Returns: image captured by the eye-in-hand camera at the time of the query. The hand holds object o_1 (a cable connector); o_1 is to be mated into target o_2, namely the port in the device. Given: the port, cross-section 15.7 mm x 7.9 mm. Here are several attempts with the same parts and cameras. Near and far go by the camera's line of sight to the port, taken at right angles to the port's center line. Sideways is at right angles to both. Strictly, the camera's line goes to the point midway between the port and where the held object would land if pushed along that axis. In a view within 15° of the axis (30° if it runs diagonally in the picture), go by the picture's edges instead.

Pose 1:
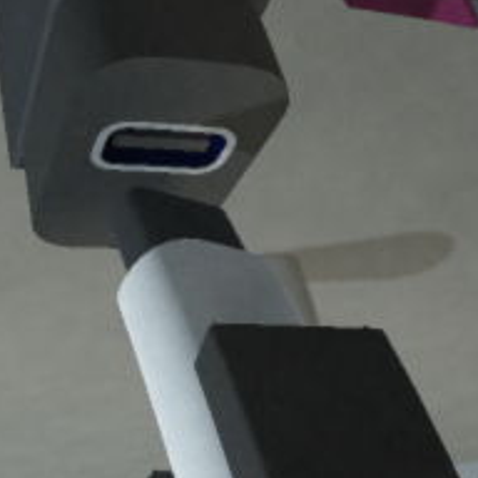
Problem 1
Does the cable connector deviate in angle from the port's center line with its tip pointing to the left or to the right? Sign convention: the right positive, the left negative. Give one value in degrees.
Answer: -10

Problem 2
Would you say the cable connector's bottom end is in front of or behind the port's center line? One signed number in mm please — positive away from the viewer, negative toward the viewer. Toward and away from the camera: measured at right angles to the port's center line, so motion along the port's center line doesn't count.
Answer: +2.7

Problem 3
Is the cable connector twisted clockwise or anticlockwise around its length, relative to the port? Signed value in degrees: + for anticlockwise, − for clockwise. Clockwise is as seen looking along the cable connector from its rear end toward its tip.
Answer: -16

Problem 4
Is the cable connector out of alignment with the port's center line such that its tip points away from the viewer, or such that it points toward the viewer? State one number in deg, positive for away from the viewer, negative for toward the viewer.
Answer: +16
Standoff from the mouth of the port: 8.3 mm

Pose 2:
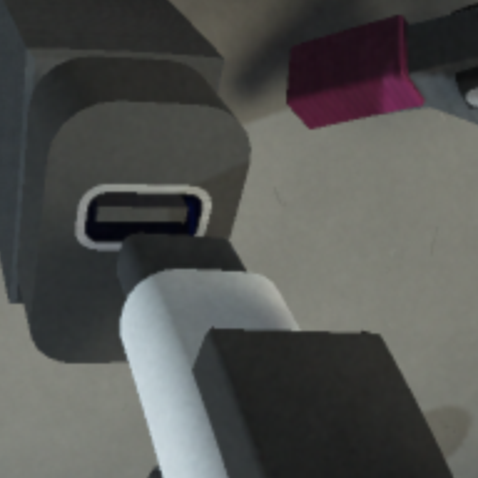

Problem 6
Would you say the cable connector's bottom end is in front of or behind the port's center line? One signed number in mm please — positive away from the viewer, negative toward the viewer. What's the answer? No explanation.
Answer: +4.2

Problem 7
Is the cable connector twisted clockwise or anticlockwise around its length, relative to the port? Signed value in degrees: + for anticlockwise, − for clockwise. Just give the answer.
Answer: -1

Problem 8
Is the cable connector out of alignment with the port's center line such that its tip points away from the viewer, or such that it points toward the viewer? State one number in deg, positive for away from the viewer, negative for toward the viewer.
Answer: +4
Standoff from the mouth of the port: 4.8 mm

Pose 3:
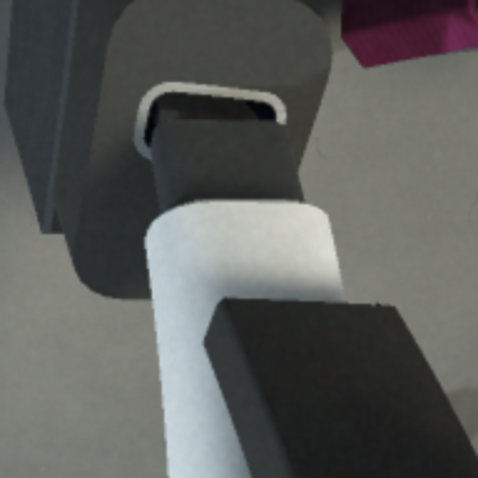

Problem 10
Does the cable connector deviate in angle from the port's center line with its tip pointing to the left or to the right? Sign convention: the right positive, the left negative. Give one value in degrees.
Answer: +18

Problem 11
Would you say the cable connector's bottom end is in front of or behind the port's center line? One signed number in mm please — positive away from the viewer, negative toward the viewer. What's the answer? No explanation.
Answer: +0.2

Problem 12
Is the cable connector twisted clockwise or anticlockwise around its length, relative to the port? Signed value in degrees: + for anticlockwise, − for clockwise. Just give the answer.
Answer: +9

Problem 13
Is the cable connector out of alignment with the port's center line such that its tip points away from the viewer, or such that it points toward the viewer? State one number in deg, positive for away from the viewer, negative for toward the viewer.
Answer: -19
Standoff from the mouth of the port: 2.1 mm

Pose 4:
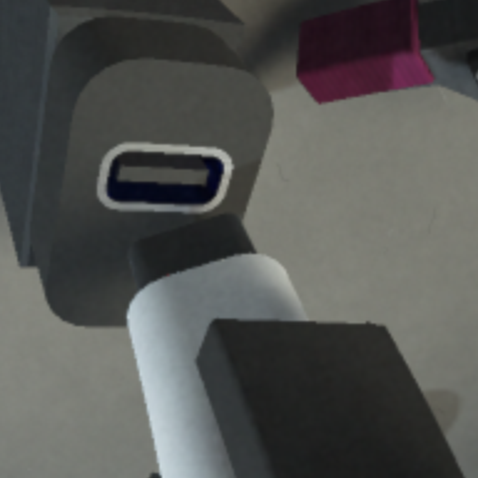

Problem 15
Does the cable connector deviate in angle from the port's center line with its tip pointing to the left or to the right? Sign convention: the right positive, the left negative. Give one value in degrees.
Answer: +3

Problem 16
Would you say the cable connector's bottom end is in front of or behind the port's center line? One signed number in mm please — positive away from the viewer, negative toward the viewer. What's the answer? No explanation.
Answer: +5.8

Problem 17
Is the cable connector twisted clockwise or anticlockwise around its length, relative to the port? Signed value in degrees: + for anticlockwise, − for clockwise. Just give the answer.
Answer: +27

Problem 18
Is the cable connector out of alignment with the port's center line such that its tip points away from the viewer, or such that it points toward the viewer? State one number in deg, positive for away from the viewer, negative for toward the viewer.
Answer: +4
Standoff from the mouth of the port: 7.1 mm

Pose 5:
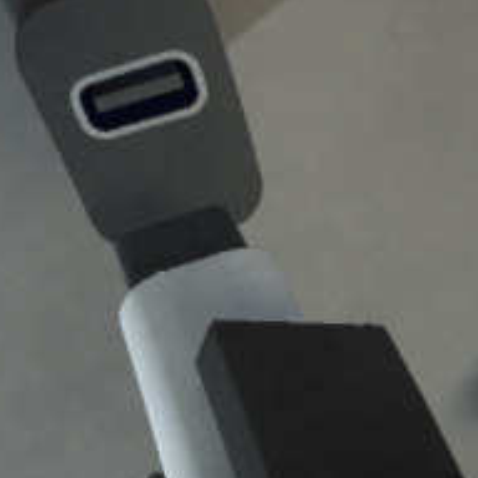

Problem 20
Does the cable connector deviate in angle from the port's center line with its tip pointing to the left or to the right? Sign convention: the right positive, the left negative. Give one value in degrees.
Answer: -10

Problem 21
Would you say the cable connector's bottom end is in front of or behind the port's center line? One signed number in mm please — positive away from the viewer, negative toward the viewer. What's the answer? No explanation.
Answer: +11.6

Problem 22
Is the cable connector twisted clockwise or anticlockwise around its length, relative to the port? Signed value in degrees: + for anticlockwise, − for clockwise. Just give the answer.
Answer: -4
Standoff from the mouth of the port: 17.0 mm

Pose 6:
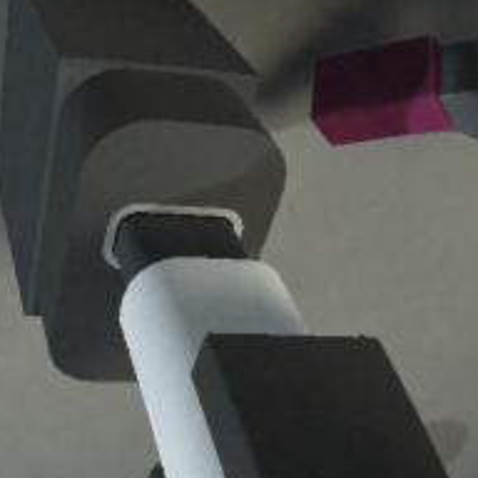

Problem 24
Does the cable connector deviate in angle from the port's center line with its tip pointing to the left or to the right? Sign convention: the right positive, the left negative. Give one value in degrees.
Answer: 0

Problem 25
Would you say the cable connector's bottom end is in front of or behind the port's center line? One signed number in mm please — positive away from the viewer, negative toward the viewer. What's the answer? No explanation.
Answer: 0.0

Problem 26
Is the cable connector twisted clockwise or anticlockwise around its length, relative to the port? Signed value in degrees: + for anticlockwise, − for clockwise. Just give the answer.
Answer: 0

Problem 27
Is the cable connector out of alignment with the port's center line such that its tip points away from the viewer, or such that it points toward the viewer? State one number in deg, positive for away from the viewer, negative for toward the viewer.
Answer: 0
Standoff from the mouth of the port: 0.1 mm

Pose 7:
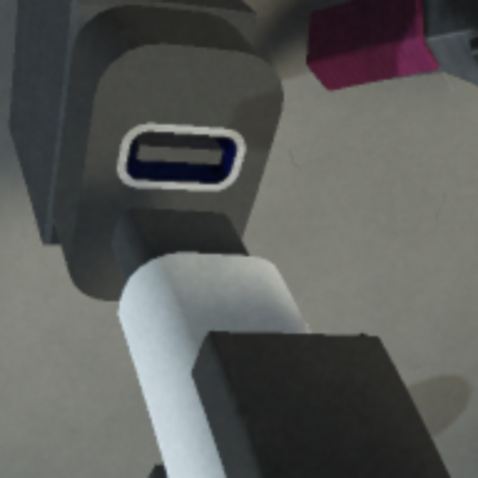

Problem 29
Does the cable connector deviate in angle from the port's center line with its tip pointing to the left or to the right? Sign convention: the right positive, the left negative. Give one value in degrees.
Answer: 0

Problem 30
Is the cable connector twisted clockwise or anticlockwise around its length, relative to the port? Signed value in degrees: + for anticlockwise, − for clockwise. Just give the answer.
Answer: -2

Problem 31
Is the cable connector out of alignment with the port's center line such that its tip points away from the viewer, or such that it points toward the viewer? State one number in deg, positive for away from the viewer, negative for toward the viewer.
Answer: -2
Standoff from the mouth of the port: 12.8 mm
